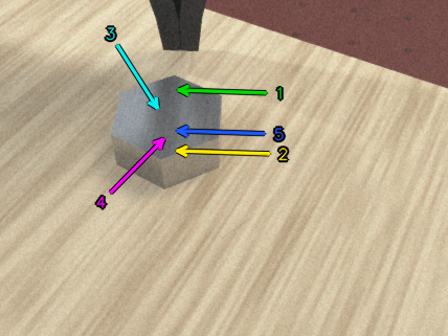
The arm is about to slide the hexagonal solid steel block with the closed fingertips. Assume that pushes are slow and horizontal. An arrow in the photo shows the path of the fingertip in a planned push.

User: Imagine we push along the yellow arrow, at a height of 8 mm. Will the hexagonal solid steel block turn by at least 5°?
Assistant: Yes
